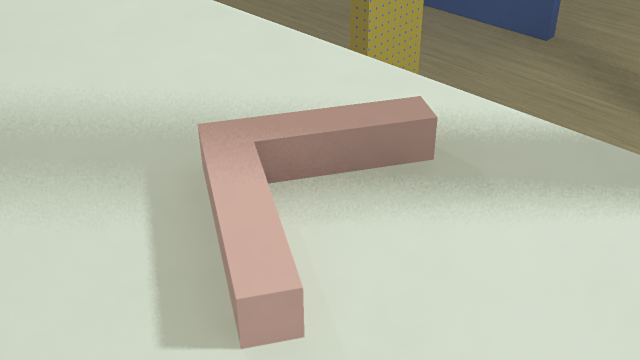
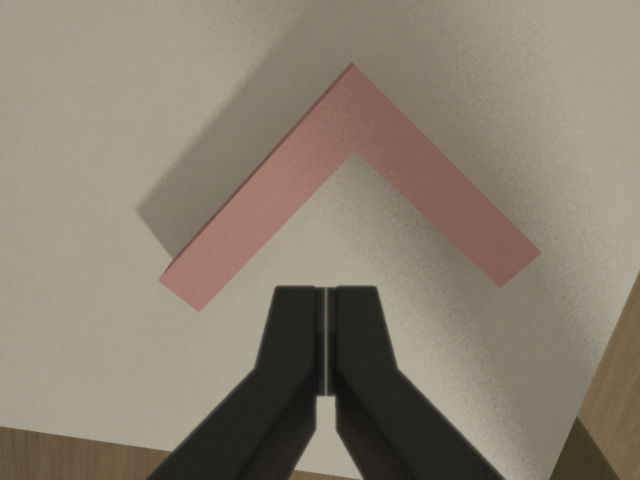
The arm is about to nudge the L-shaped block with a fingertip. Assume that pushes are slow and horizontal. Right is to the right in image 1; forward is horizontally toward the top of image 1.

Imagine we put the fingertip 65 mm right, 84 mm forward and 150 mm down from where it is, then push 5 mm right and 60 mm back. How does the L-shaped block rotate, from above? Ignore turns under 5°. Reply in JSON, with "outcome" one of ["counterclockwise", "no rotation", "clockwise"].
{"outcome": "clockwise"}
